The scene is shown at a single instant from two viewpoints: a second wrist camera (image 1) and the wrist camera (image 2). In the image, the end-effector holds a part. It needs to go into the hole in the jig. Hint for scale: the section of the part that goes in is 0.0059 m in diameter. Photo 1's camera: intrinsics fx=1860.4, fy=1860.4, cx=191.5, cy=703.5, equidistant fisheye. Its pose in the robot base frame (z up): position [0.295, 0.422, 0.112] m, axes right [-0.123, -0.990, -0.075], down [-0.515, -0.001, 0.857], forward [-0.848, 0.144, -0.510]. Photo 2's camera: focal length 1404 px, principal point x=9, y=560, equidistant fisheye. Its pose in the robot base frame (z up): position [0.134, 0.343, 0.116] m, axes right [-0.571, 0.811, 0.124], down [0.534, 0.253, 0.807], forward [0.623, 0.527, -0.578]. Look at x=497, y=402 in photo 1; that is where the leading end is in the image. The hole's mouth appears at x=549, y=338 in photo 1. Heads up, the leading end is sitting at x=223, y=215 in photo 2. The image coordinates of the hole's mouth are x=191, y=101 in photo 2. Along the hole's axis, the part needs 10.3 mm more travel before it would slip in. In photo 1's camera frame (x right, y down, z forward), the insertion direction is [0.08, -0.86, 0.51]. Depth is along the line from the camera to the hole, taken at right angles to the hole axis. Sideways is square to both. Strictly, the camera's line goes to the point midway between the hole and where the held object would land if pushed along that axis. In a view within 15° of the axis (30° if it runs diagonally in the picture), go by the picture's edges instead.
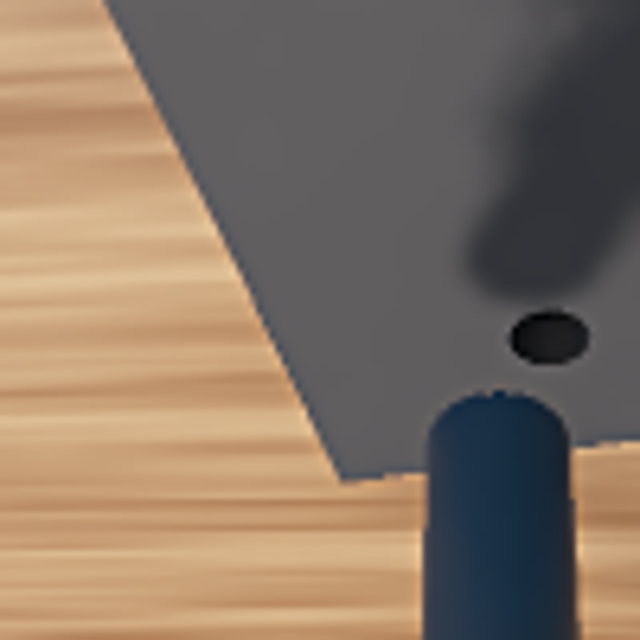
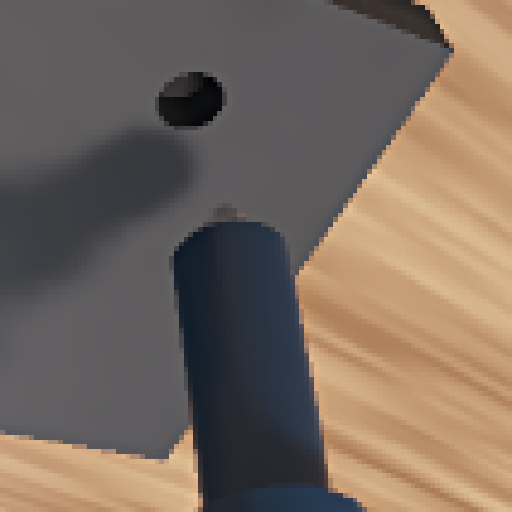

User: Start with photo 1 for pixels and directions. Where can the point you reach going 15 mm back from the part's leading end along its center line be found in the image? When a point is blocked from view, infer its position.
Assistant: x=499, y=536
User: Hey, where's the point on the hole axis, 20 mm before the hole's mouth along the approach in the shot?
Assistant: x=560, y=534
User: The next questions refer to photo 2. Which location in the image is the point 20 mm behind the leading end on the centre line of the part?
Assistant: x=250, y=391
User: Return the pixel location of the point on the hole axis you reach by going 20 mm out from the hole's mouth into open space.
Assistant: x=240, y=236
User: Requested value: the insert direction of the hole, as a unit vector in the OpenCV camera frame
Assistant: [-0.12, -0.81, 0.58]
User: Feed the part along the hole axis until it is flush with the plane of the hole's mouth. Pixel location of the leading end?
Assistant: x=200, y=149
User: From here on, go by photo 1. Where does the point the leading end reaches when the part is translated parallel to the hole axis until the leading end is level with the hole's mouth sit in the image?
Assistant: x=494, y=305
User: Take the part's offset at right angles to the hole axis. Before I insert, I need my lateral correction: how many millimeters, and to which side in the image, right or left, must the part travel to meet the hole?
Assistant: 4.4 mm, right
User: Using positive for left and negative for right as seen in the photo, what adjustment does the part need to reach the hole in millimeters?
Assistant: -4.4 mm
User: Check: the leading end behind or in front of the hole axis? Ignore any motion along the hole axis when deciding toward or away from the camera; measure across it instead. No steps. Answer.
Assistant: In front
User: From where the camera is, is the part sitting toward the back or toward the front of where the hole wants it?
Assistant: front
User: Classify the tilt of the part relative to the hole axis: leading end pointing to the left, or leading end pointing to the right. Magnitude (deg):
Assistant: 0°
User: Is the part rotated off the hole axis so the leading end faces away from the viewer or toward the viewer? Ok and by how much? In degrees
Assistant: 10° away
